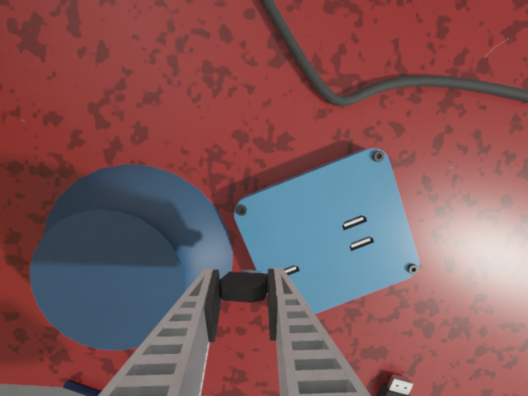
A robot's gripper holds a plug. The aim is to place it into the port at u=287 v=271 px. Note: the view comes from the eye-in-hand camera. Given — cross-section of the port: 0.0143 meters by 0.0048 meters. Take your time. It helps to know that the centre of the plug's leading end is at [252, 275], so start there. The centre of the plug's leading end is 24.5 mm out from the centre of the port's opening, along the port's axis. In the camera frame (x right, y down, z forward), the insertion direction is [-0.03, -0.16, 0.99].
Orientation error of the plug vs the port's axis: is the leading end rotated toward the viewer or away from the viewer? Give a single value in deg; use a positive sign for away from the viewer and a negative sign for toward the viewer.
12

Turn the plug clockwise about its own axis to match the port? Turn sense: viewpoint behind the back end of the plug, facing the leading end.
no

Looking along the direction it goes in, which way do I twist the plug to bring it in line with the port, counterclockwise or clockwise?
Twist it 21° counterclockwise.

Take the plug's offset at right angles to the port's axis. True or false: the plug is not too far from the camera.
True

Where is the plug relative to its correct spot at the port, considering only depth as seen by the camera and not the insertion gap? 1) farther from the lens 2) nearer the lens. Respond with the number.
2

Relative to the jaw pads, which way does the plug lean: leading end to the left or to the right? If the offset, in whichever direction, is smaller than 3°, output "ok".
right
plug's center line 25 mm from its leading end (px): [238, 293]
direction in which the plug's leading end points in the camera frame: [0.16, 0.03, 0.99]
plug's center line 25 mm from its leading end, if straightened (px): [251, 306]
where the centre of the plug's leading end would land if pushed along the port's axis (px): [253, 255]
